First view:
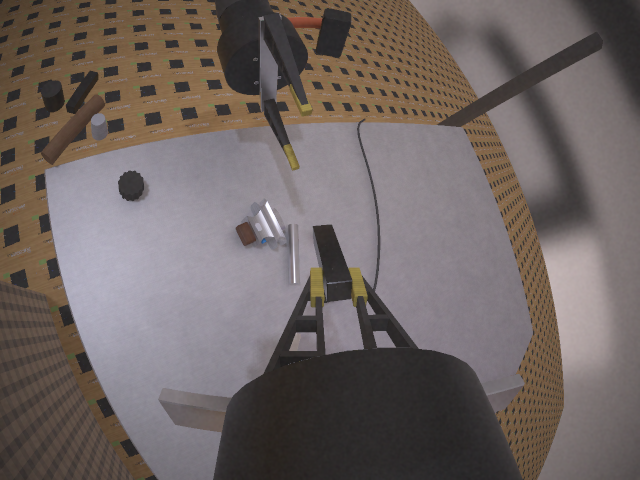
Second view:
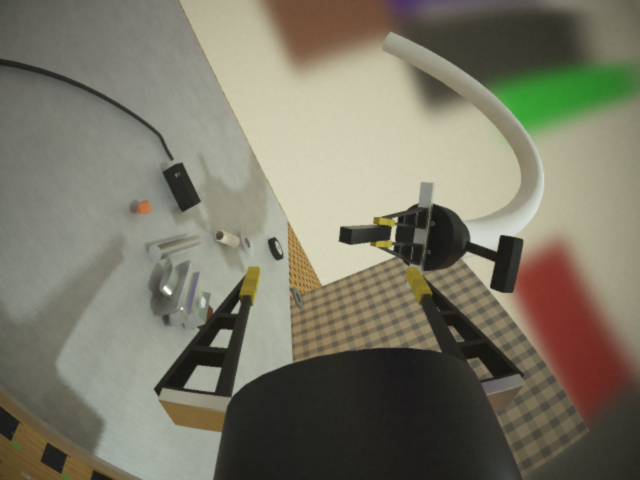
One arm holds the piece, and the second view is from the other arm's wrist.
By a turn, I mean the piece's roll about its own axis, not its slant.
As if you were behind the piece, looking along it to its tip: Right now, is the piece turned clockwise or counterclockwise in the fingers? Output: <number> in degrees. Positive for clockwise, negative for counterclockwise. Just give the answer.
-3
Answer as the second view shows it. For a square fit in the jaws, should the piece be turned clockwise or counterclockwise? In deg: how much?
3 degrees counterclockwise
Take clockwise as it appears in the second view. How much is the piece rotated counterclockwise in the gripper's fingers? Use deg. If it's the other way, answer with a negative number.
-3
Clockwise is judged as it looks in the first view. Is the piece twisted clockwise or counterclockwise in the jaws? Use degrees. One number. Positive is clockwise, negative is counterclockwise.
-3
